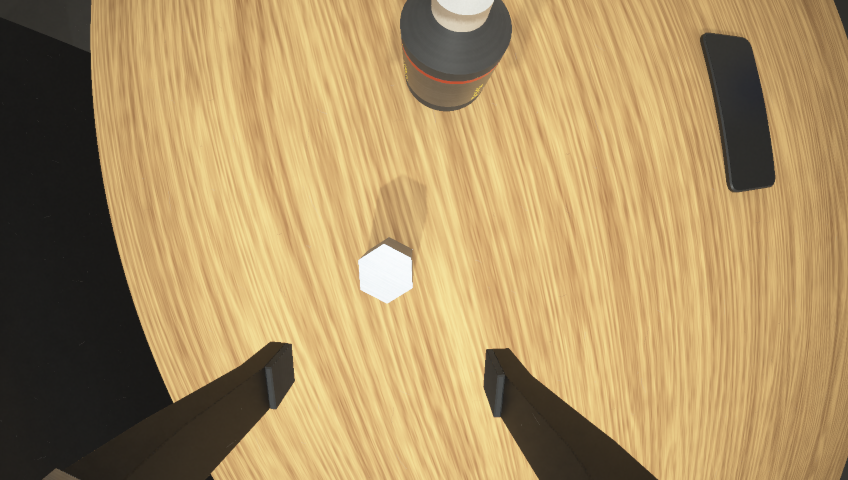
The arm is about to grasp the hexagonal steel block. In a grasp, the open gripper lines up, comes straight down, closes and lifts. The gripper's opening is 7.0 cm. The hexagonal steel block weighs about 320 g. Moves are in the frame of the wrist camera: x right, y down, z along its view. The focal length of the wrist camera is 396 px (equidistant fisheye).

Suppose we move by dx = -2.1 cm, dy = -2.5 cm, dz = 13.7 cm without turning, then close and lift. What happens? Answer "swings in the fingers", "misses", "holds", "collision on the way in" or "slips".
holds

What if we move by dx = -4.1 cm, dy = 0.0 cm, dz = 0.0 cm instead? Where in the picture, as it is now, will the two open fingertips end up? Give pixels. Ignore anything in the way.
(199, 353) and (370, 368)

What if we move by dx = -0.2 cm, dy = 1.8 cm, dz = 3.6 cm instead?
(316, 376) and (467, 381)

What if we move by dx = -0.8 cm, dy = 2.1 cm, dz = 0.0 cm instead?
(279, 411) and (461, 420)

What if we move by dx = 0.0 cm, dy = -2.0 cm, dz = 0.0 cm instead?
(290, 309) and (485, 314)

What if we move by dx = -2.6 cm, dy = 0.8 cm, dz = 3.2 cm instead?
(263, 355) and (414, 363)

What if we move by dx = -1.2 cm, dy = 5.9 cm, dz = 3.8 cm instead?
(303, 448) and (443, 455)

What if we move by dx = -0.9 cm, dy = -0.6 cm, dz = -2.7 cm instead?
(239, 365) and (468, 377)
